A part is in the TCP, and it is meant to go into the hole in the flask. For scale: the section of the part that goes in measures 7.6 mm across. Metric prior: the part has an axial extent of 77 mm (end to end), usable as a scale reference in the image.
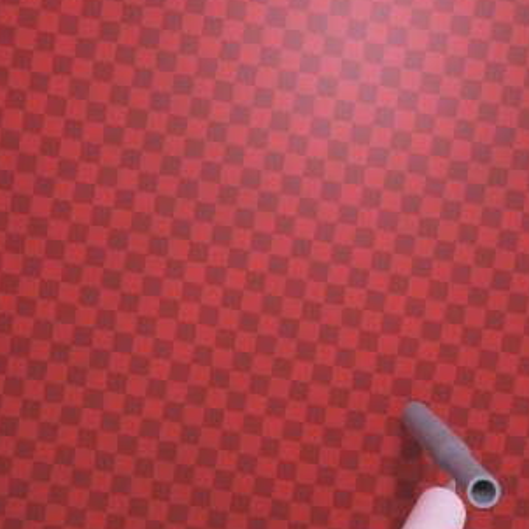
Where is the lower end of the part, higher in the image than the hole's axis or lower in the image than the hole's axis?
higher
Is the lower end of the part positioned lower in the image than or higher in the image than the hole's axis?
higher
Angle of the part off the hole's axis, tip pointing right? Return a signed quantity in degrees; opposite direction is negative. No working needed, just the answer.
+22
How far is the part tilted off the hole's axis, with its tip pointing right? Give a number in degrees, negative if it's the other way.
+22
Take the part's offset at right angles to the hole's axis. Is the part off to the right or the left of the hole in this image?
The left
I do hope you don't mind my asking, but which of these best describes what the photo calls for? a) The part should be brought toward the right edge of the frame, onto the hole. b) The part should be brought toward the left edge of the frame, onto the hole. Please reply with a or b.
a
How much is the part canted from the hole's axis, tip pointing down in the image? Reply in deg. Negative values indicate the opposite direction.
+1
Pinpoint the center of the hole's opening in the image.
(483, 491)
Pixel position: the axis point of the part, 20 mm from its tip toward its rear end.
(444, 502)
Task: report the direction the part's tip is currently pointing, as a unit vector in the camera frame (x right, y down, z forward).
[0.37, 0.00, 0.93]
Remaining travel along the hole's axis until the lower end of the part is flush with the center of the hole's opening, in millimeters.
5 mm
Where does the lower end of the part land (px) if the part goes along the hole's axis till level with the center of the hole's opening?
(449, 476)
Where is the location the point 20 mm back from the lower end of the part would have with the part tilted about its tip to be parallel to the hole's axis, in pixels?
(471, 505)
